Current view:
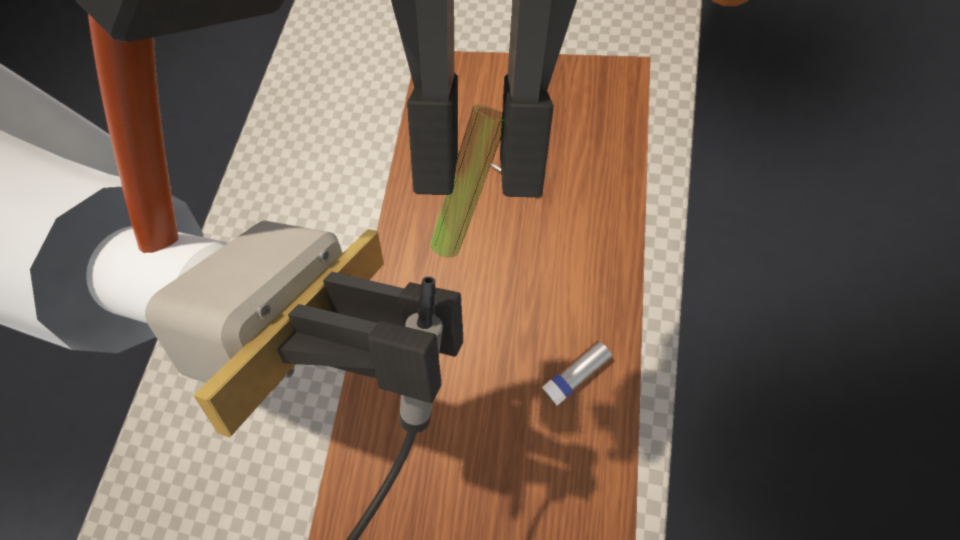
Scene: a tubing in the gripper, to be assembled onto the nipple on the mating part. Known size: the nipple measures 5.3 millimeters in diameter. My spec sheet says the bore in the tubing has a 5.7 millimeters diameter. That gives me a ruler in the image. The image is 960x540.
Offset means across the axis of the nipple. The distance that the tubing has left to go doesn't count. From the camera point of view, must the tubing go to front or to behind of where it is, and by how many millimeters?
To behind, 5 mm
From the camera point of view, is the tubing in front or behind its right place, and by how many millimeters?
In front, 5 mm
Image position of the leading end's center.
(444, 248)
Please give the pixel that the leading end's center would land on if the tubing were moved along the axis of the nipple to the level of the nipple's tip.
(439, 291)
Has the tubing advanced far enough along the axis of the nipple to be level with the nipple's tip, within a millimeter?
no
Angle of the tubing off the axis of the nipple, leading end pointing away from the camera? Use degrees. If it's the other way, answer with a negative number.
1
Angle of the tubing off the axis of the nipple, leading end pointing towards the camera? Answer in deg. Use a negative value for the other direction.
-1
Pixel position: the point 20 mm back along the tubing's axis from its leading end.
(465, 187)
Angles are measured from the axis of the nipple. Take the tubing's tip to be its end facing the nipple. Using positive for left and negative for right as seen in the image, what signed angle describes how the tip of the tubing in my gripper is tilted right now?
10°
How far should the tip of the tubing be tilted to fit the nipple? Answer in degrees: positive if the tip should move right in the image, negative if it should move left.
+10°
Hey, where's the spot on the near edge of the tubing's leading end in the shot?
(443, 257)
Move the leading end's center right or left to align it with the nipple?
left
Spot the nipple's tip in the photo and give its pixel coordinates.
(428, 280)
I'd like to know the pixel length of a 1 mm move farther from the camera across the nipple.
2.0
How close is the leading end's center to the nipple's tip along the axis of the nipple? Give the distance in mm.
16 mm
